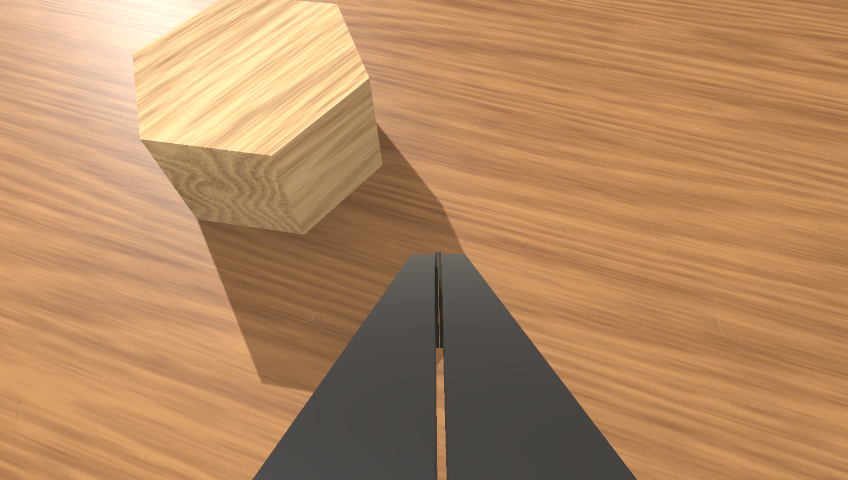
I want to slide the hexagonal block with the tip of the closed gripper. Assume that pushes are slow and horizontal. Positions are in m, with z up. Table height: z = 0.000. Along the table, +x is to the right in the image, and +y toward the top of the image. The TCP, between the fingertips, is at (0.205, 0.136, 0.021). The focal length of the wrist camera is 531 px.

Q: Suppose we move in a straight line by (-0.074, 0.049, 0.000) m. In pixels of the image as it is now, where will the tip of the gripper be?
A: (216, 145)

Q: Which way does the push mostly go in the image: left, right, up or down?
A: left

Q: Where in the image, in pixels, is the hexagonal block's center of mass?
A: (265, 112)

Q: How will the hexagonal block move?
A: It slides, and turns clockwise by about 40° (seen from above).

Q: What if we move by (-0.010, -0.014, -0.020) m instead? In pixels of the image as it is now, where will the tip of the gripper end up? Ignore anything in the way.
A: (404, 342)
